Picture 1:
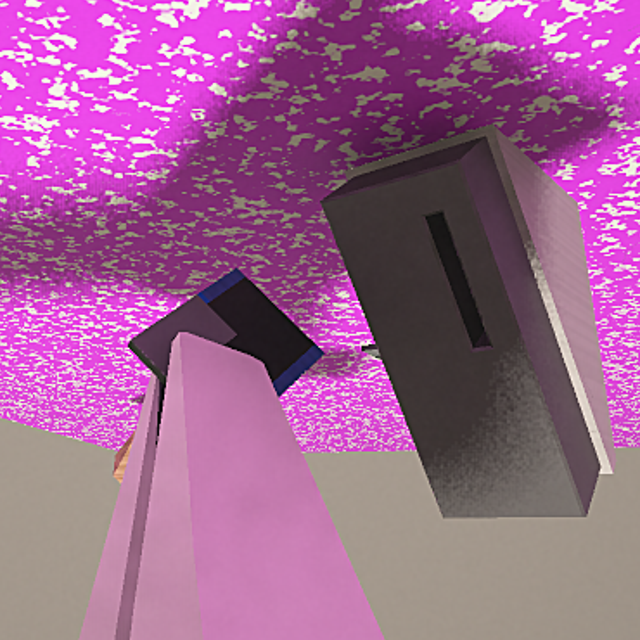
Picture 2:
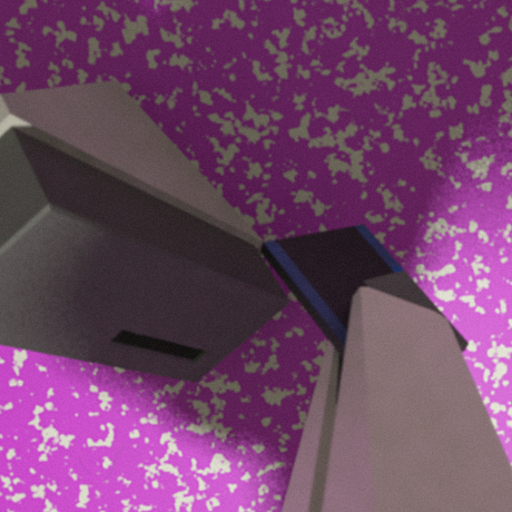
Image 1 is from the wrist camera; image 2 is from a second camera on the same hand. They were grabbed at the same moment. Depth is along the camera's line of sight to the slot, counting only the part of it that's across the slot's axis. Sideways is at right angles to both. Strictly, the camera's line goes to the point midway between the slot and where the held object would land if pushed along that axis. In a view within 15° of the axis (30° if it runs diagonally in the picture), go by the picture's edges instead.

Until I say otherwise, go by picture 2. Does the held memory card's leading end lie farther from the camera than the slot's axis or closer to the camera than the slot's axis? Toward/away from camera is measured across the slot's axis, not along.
closer

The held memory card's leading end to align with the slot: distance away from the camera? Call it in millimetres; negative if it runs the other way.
10.8

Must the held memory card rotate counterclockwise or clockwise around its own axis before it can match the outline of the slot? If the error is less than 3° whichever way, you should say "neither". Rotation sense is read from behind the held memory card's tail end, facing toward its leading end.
clockwise

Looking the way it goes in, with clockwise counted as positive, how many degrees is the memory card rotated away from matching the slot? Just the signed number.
-32

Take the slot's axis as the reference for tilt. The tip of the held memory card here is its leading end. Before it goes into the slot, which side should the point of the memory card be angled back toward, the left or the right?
It should be angled back toward the right.

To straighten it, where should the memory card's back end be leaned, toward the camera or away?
It should be leaned away from the camera.

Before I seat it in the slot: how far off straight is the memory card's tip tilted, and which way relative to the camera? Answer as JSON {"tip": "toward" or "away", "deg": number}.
{"tip": "away", "deg": 2}
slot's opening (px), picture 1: (457, 282)
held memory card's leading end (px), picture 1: (278, 312)
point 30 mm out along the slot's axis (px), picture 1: (394, 363)
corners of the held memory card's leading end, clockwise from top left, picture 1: (237, 266), (325, 352), (320, 358), (232, 273)
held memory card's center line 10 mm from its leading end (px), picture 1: (249, 335)
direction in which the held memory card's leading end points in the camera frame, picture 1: [0.59, -0.38, 0.71]
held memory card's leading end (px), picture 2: (313, 236)
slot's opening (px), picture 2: (161, 348)
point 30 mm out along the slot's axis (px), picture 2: (232, 486)
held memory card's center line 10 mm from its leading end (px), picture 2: (344, 273)
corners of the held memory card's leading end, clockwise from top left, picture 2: (262, 241), (363, 223), (359, 231), (258, 250)
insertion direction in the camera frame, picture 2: [-0.53, -0.71, 0.46]
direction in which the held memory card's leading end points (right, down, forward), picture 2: [-0.59, -0.65, 0.48]
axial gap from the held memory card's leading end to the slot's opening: 2.0 mm
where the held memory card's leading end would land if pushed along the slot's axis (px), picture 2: (308, 228)
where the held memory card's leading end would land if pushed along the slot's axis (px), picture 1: (282, 308)

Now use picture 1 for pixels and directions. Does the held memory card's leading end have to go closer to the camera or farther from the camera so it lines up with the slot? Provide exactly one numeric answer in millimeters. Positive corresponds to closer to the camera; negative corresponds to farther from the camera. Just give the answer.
30.0

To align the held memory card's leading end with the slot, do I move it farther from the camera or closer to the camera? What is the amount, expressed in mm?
30.0 mm closer
